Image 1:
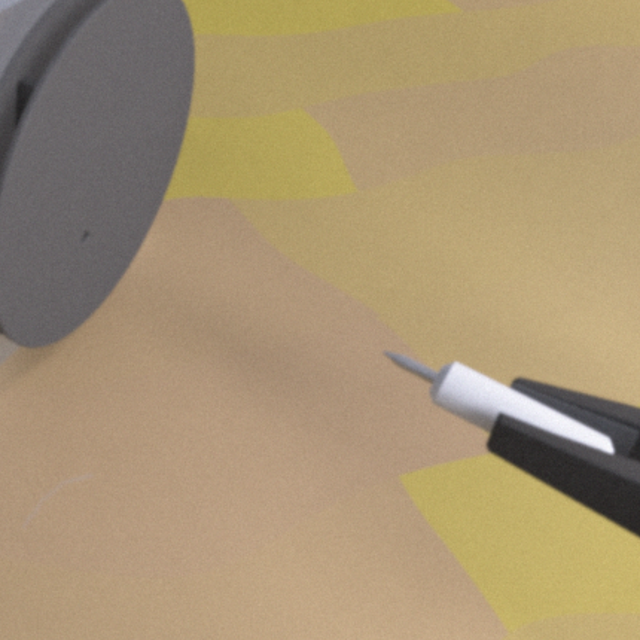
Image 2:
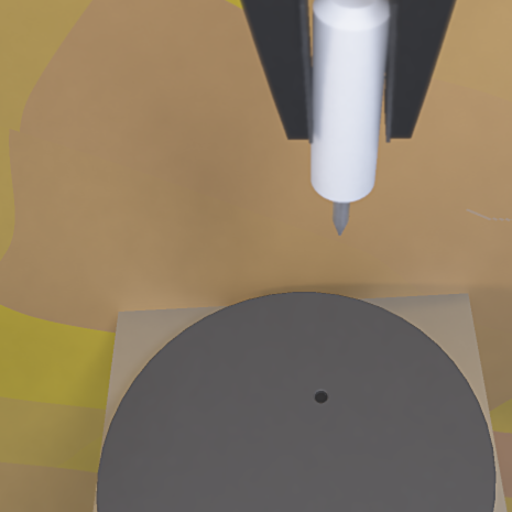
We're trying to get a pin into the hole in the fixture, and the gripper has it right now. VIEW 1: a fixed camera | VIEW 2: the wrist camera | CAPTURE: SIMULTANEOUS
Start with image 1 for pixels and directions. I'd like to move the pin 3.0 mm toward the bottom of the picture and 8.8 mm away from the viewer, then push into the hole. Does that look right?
Not yet. Swing the pin's tail end 4° toward the top of the picture, pivoting on its tip. Then make that move, and guide it straight in.
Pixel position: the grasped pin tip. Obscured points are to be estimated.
x=383, y=351
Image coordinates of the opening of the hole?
x=85, y=237
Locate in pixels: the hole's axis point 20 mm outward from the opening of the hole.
x=152, y=266
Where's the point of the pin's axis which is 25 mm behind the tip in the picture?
x=489, y=405
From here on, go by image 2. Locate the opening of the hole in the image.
x=321, y=396
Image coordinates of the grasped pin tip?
x=339, y=234
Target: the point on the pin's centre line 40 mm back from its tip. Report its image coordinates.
x=349, y=56
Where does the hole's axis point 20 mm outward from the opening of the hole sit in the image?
x=319, y=359
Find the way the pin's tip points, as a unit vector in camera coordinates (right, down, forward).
[-0.04, 0.67, 0.74]
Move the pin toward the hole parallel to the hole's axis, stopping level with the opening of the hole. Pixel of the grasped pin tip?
x=341, y=423
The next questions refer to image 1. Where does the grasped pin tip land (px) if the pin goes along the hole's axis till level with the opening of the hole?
x=77, y=221
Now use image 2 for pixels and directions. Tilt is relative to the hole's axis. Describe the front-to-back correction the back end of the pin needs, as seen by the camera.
Leaning toward the camera
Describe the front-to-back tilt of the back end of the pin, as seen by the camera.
Leaning away from the camera
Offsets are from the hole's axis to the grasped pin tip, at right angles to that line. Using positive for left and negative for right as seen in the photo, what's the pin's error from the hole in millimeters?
-5.1 mm
